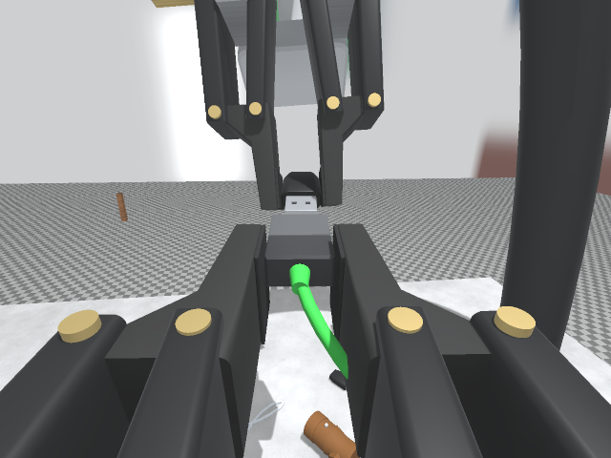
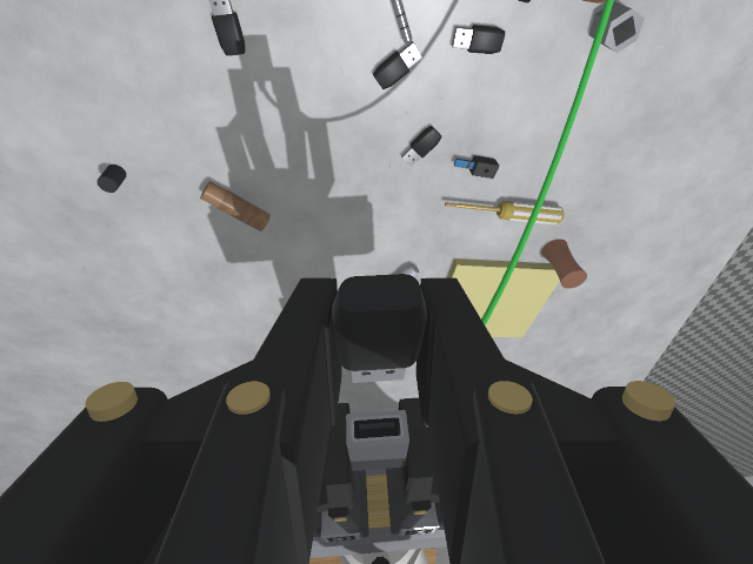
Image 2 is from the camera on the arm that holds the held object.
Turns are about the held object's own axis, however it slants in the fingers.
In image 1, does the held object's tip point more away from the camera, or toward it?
toward
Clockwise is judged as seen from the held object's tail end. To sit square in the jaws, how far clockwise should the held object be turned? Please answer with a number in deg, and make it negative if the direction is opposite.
4
